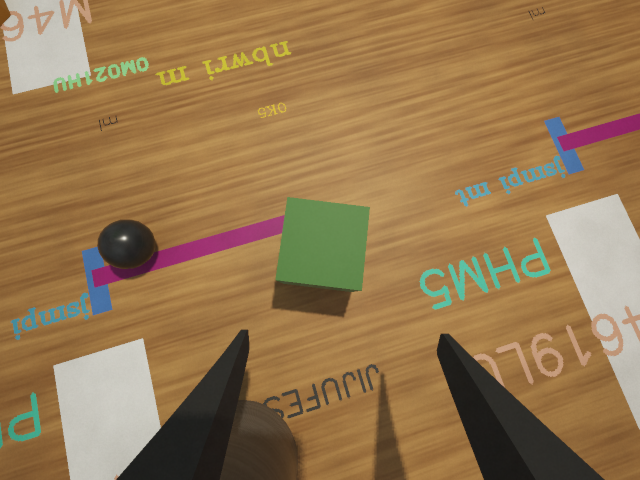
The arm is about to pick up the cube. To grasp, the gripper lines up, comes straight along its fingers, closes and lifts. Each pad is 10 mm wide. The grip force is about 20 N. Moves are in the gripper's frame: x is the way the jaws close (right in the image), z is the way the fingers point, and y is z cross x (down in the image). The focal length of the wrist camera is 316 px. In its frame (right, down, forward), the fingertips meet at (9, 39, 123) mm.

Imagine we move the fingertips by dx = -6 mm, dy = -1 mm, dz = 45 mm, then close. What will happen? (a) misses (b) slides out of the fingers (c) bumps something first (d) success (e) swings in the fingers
d

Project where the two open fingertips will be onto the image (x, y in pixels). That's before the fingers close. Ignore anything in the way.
(255, 275) and (398, 278)

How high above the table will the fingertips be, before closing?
42 mm

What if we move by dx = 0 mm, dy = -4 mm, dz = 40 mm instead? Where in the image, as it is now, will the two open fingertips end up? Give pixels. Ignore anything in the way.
(264, 276) and (412, 279)

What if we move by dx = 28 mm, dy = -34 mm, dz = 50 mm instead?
(322, 212) and (472, 216)

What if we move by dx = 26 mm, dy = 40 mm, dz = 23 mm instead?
(315, 368) and (459, 371)

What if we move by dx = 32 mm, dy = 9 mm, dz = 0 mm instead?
(329, 357) and (512, 360)

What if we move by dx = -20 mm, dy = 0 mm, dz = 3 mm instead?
(200, 331) and (386, 335)

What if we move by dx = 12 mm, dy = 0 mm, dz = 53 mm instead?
(290, 269) and (426, 273)

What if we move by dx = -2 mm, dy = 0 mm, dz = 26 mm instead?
(256, 298) and (415, 302)

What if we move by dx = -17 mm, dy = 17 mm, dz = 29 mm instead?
(229, 323) and (379, 326)
